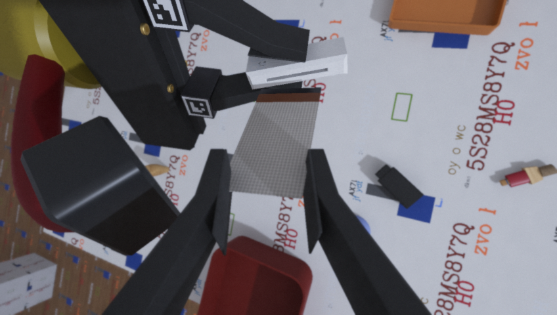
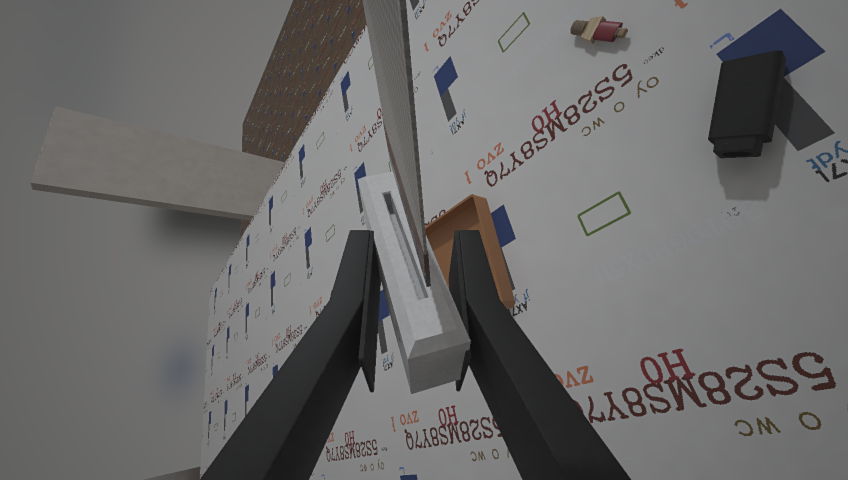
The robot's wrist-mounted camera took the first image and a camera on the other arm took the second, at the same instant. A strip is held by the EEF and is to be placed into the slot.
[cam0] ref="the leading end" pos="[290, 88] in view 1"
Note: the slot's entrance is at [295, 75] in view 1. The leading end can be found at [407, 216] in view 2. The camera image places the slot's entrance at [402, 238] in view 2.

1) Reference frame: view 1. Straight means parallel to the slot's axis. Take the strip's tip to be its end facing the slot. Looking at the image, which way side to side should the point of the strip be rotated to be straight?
Left
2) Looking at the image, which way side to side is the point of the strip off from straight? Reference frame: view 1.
Right
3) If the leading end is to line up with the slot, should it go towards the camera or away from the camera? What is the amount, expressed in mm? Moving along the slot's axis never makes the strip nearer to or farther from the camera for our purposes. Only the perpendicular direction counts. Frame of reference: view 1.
1 mm towards
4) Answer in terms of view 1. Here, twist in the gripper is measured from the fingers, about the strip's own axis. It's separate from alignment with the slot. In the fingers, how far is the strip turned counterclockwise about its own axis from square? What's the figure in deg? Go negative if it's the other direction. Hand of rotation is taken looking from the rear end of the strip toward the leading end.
13
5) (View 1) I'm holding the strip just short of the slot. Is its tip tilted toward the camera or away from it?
Away from the camera.
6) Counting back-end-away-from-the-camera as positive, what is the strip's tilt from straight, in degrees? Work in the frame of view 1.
-3 degrees
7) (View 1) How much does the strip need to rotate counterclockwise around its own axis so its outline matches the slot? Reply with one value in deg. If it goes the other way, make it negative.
2
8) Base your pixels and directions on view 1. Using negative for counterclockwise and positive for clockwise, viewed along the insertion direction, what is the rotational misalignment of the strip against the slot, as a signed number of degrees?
+2°
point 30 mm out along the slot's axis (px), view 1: [296, 121]
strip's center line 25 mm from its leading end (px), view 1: [279, 126]
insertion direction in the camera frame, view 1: [0.04, -0.81, 0.58]
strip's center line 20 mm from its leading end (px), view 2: [395, 127]
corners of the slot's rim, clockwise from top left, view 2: [382, 193], [390, 191], [428, 296], [419, 299]
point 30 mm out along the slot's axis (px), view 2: [391, 91]
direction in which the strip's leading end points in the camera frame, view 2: [0.05, 0.56, 0.83]
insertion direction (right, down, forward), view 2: [0.02, 0.70, 0.72]
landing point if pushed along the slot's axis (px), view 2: [409, 247]
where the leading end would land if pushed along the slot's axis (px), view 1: [290, 77]
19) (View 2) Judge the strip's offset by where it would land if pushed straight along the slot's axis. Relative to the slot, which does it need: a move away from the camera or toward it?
away
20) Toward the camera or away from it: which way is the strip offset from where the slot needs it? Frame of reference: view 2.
Toward
